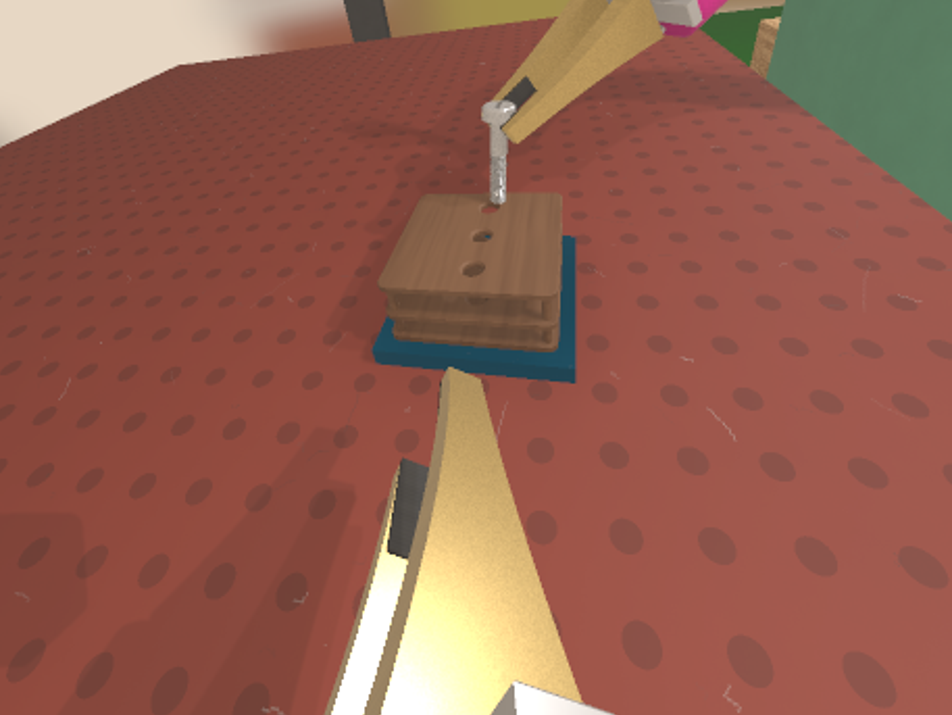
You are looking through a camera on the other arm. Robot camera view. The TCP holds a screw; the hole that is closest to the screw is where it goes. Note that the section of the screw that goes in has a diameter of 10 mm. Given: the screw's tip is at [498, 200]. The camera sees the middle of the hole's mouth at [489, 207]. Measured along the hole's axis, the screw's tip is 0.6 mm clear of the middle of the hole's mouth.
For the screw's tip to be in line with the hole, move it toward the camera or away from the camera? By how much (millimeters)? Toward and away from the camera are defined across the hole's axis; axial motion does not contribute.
Hard to tell from this view: somewhere between 10.0 mm toward and 1.0 mm away. I'd look again from closer, or from another side.
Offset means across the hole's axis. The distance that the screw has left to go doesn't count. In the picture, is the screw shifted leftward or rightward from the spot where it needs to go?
It's shifted rightward.
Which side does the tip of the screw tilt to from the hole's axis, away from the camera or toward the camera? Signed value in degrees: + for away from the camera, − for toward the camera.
-3
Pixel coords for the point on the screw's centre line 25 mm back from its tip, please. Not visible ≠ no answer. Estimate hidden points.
[498, 164]
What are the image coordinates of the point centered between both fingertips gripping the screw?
[497, 129]
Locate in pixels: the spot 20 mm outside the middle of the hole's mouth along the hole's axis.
[486, 179]
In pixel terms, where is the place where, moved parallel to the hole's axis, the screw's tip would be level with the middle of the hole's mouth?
[498, 201]
